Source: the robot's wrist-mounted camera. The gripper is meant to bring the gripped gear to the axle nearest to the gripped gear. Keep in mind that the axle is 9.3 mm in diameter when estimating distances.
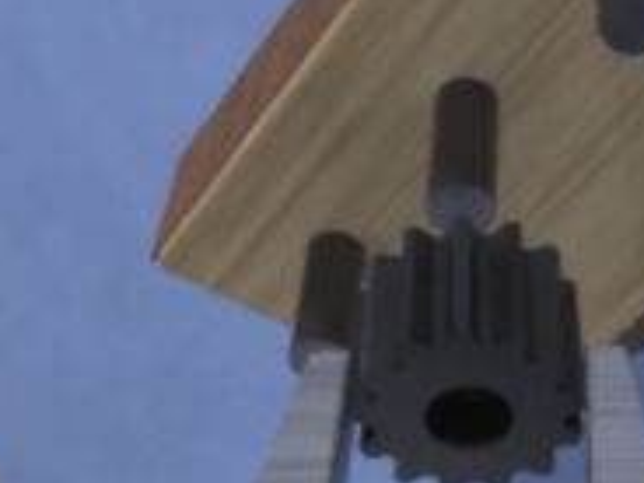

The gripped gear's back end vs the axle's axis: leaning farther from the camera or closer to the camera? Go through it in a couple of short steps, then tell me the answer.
If it were straight, the gripped gear would be seen about 46° from end-on
It's seen about 41° from end-on
Its back end leans 46 - 41 = 5° closer to the camera, so its leading end points farther from the camera
Answer: Closer

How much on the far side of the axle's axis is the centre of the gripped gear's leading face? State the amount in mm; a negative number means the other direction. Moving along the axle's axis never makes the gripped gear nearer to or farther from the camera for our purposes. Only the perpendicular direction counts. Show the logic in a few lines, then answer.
Leading end at (469, 300), axle at (460, 211)
Gap along the axis ≈ 16.3 mm
Pushed straight on, it lands at (473, 210)
Its miss has a component of 1.3 px closer to the camera
Scale that way ≈ 5.71 px/mm
Offset = 1.3 / 5.71 = 0.2 mm
Answer: -0.2

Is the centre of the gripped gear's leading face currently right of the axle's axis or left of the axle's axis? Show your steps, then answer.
Leading end at (469, 300), axle at (460, 211)
Gap along the axis ≈ 16.3 mm
Pushed straight on, it lands at (473, 210)
Its miss has a component of 12.4 px right
Scale that way ≈ 7.72 px/mm
Offset = 12.4 / 7.72 = 1.6 mm
Answer: Right
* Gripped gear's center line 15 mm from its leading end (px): (469, 387)
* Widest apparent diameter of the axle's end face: 71 px
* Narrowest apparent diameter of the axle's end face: 52 px
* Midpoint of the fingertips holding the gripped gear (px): (470, 364)
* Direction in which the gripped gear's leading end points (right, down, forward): [-0.07, -0.64, 0.77]
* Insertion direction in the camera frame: [-0.03, -0.70, 0.72]
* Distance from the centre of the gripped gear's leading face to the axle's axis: 1.6 mm
